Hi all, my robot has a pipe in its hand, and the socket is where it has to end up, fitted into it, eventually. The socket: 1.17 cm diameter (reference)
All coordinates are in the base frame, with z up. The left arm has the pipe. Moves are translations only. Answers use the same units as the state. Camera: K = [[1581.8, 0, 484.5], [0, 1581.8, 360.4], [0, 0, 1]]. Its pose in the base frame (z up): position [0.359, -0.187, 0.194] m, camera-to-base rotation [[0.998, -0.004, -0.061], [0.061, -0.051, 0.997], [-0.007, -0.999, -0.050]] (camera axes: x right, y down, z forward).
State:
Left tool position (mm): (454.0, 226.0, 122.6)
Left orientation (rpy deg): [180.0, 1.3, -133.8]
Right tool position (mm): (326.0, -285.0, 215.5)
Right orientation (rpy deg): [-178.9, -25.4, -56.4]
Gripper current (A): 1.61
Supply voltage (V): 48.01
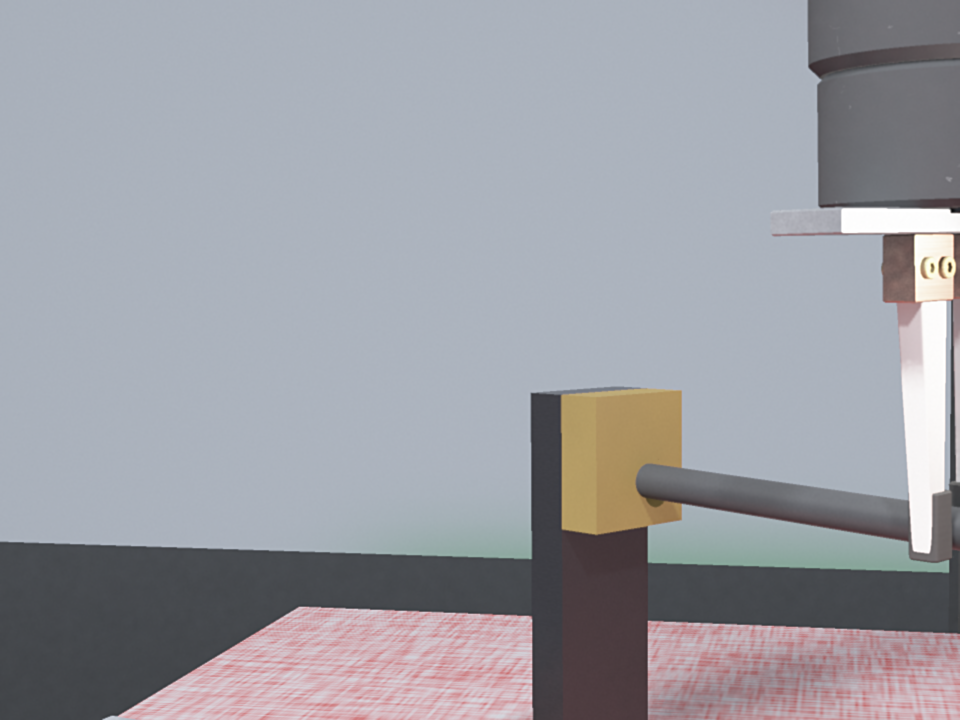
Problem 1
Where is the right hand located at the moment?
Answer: (326.0, -285.0, 215.5)
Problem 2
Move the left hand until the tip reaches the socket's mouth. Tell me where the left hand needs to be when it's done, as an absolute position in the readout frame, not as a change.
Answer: (456.8, 229.7, 119.6)
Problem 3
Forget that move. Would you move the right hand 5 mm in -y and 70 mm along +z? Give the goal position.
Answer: (326.0, -290.0, 285.5)
